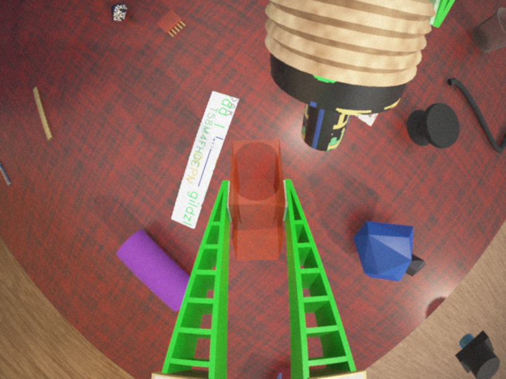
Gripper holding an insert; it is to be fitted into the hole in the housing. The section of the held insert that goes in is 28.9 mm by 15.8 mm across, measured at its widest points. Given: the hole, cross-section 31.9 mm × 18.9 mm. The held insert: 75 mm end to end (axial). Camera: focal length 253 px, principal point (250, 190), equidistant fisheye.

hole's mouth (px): (256, 168)

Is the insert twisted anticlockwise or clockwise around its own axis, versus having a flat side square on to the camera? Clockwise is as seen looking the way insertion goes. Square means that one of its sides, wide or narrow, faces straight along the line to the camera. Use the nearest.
clockwise
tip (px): (325, 128)

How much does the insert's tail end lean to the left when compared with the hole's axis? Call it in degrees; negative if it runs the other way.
0

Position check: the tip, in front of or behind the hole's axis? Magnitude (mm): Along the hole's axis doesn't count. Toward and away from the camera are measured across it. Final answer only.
14 mm behind

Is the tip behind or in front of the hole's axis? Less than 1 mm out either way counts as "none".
behind
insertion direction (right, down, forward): [0.03, 0.57, 0.82]
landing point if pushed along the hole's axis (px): (319, 153)
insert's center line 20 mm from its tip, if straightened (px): (335, 87)

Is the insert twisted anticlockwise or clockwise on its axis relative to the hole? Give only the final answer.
clockwise

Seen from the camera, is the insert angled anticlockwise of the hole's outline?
No
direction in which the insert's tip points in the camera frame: [0.02, 0.57, 0.82]
